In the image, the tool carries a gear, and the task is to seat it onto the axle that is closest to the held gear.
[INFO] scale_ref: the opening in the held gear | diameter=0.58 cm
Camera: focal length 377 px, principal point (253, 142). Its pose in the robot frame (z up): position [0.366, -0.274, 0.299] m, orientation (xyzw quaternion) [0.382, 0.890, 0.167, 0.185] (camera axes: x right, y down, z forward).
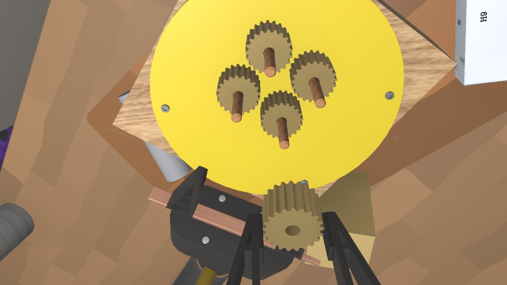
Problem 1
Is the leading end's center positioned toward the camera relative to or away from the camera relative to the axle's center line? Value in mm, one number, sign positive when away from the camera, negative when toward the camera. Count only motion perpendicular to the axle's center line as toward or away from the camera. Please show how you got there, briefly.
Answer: Leading end at (290, 202), axle at (284, 146)
Gap along the axis ≈ 40.6 mm
Pushed straight on, it lands at (284, 146)
Its miss has a component of 0.3 px away from the camera
Scale that way ≈ 1.63 px/mm
Offset = 0.3 / 1.63 = 0.2 mm
Answer: 0.2
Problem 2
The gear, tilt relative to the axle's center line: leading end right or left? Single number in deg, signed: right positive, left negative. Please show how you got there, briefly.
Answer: Leading end at (290, 202)
10 mm back along its center line: (292, 220)
If it were straight, that would be at (292, 220)
The difference has a component of 0.6 px left
At about 2.57 px/mm, that's 0.6 / 2.57 = 0.2 mm
Its back end leans asin(0.2 / 10) = 1° that way, so its leading end points right
Answer: 1
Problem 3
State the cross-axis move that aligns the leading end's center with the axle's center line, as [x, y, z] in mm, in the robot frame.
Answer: [-0.1, -0.1, 0.0]
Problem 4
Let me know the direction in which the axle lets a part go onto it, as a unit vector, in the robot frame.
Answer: [0.03, -0.24, -0.97]
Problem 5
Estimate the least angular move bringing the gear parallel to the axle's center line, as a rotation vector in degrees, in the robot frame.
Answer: [-1, -1, 0]
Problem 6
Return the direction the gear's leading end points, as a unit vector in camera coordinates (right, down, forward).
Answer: [0.03, -0.56, 0.83]
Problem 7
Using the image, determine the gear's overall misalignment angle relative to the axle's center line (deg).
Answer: 1
